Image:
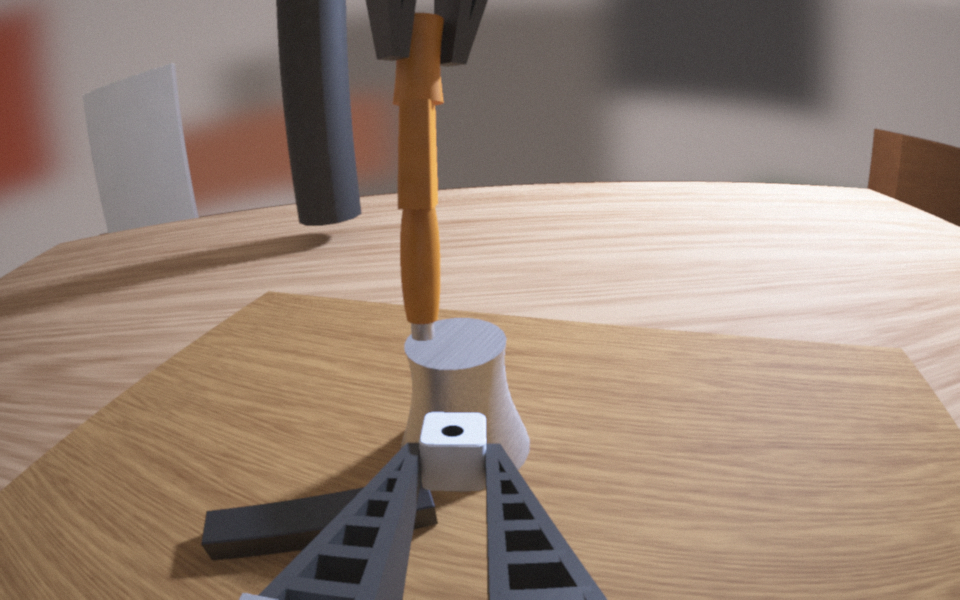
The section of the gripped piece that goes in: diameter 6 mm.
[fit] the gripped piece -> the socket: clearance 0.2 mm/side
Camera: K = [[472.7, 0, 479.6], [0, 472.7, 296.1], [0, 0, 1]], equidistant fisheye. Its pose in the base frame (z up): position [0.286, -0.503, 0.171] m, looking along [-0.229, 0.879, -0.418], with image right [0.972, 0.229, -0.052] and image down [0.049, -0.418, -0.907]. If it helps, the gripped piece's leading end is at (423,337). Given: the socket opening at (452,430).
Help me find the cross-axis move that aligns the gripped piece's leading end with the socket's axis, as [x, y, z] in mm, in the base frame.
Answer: [6.9, 1.2, -0.3]
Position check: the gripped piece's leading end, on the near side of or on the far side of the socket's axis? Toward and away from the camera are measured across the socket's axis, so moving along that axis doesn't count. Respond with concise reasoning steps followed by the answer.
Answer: Tip at (423,337), socket at (452,430)
Gap along the axis ≈ 28.0 mm
Pushed straight in, it lands at (427,429)
Its miss has a component of 2.0 px to the far side
Scale that way ≈ 1.87 px/mm
Offset = 2.0 / 1.87 = 1.1 mm
Answer: Far side
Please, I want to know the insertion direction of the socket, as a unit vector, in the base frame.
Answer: [-0.02, -0.16, -0.99]
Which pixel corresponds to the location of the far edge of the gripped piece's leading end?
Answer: (423,333)
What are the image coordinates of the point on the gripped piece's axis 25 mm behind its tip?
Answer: (419,241)
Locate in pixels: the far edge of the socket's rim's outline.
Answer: (451,425)
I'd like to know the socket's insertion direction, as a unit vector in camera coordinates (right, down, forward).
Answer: [0.00, 0.96, 0.27]
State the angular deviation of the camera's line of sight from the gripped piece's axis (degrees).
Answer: 69
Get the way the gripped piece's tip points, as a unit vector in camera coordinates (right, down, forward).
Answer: [0.00, 0.96, 0.27]
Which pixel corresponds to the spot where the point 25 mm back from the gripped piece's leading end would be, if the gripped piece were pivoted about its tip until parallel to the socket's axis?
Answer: (419,241)
